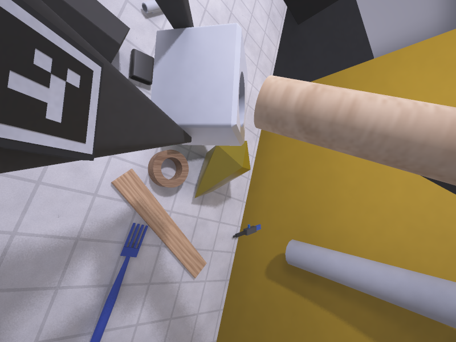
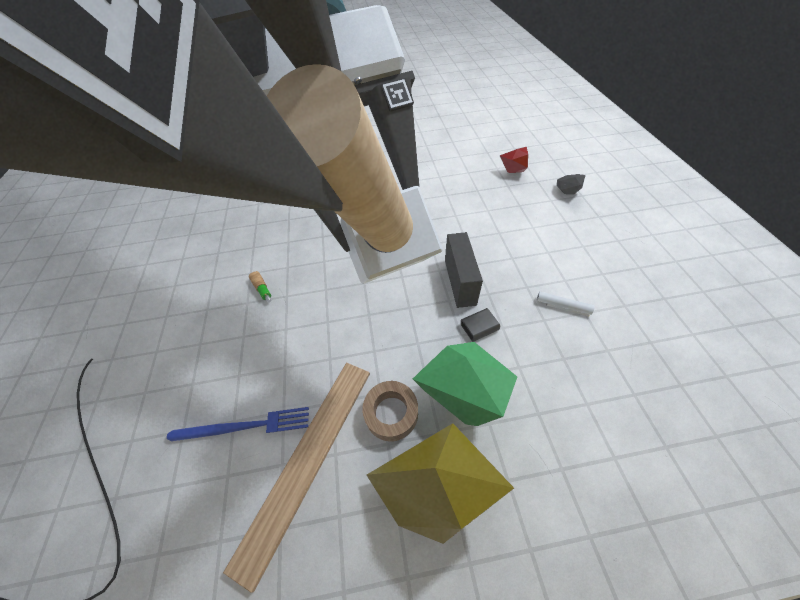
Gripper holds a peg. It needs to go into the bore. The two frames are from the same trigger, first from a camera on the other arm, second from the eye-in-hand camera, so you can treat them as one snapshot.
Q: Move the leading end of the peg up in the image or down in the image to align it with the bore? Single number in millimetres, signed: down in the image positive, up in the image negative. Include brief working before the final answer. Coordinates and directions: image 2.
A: Tip at (388, 227), bore at (385, 228)
Gap along the axis ≈ 12.0 mm
Pushed straight in, it lands at (384, 232)
Its miss has a component of 3.4 px down in the image
Scale that way ≈ 1.71 px/mm
Offset = 3.4 / 1.71 = 2.0 mm
So: -2.0
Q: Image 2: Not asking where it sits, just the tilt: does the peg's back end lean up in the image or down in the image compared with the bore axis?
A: up
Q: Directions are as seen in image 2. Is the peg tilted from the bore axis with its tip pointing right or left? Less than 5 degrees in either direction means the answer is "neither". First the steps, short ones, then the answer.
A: Tip at (388, 227)
50 mm back along its center line: (363, 192)
If it were straight, that would be at (409, 198)
The difference has a component of 45.2 px left
At about 2.47 px/mm, that's 45.2 / 2.47 = 18.3 mm
Its back end leans asin(18.3 / 50) = 21° that way, so its tip points right
So: right
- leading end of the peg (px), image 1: (264, 103)
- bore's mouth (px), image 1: (242, 100)
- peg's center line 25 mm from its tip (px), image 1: (312, 114)
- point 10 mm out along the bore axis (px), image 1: (261, 100)
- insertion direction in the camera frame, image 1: [-0.98, -0.04, 0.18]
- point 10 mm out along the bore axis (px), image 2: (388, 224)
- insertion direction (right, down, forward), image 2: [-0.21, 0.02, 0.98]
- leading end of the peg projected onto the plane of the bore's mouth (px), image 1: (242, 103)
